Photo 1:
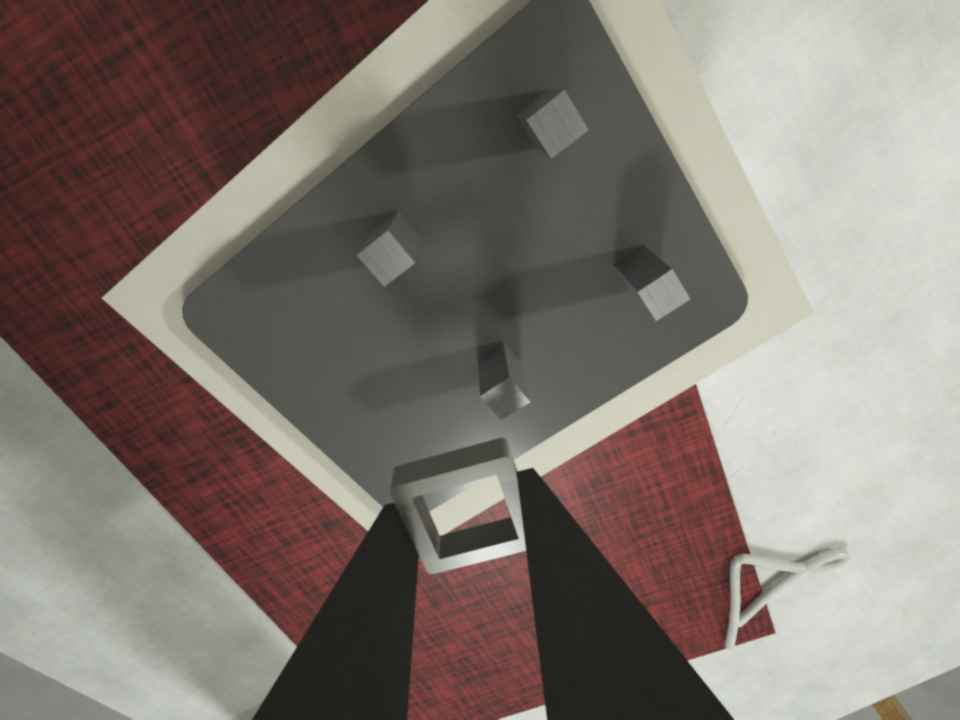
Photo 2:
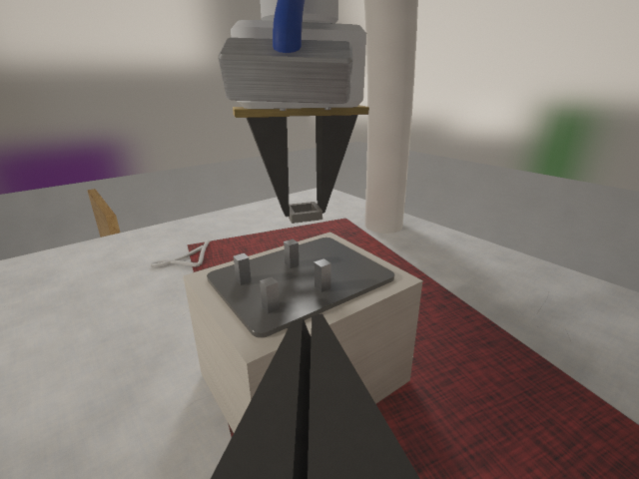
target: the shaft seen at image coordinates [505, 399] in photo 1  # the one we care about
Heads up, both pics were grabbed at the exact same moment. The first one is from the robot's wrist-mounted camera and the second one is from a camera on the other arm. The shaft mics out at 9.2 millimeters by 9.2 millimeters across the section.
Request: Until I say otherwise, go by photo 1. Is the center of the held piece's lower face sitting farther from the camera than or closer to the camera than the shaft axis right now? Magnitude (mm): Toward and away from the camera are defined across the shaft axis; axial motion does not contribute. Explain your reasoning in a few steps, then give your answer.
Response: Photo 1: leading end at (465, 496), shaft at (505, 399)
Photo 2: leading end at (303, 216), shaft at (291, 242)
Let g be the gap along the axis, d the offset away from photo 1's camera, and s the offset to the right in photo 1
s ≈ -11.5 mm
In photo 1 it looks 21.4 mm out along the axis: 0.51 g + 0.86 d + 0.07 s = 21.4
In photo 2 it looks 22.2 mm out along the axis: 0.91 g + 0.42 d + 0.02 s = 22.2
Solving: g = 17.5 mm, d = 15.4 mm
So: farther, 15.4 mm
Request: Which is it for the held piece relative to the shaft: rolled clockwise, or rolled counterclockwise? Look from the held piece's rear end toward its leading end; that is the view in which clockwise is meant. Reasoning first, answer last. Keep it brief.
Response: Across its leading end, its midline runs from (411, 510) to (521, 481)
Matched to the shaft, that would run from (421, 523) to (512, 466)
So it's rolled about 20° clockwise
So: clockwise
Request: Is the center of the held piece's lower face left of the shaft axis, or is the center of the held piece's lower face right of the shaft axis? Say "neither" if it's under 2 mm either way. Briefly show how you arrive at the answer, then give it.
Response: Leading end at (465, 496), shaft at (505, 399)
Gap along the axis ≈ 17.6 mm
Pushed straight on, it lands at (465, 452)
Its miss has a component of 43.9 px left
Scale that way ≈ 3.83 px/mm
Offset = 43.9 / 3.83 = 11.5 mm
So: left
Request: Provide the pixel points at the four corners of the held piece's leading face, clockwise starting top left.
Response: (391, 466), (506, 435), (535, 523), (429, 550)
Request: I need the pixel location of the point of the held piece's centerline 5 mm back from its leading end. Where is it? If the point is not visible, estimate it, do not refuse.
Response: (466, 510)
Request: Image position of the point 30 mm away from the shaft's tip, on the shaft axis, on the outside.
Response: (516, 473)
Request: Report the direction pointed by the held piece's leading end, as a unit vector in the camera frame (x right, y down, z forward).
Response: [-0.05, -0.44, 0.90]
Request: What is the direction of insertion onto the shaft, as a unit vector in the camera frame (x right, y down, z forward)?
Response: [-0.03, -0.44, 0.90]
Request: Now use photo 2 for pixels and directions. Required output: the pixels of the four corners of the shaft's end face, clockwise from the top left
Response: (283, 241), (292, 239), (298, 242), (289, 245)
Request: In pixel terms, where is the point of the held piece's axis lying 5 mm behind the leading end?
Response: (303, 210)
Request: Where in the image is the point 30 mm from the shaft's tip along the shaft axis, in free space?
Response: (289, 209)
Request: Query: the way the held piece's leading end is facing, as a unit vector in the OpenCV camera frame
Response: [0.02, 0.91, 0.41]
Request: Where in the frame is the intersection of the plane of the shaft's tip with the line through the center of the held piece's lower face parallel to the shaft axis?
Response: (304, 234)
